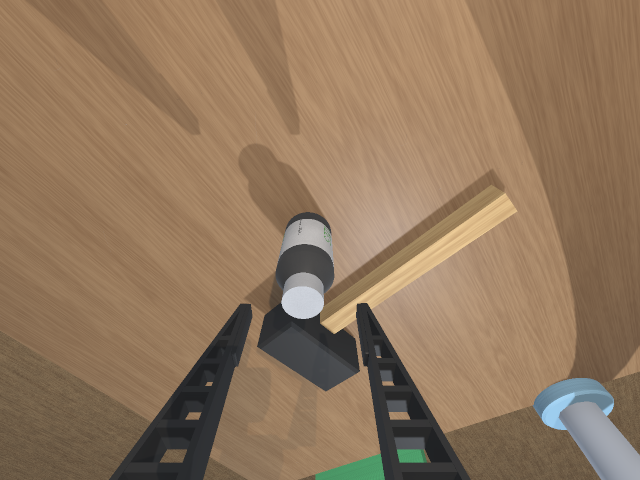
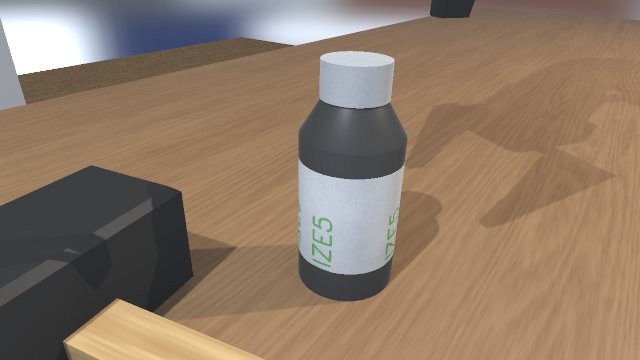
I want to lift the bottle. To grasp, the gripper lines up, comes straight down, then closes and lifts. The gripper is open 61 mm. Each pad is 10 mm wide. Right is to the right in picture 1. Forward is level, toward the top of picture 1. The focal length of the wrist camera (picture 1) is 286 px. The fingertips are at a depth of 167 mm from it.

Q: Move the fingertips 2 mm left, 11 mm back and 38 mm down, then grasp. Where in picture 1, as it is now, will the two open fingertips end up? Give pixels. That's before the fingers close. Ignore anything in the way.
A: (261, 283) and (346, 283)

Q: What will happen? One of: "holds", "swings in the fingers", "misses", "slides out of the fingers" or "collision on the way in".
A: holds

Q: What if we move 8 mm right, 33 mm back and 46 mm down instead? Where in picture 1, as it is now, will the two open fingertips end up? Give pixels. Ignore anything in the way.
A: (279, 300) and (357, 300)

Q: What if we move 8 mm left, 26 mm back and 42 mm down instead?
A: (257, 296) and (337, 296)
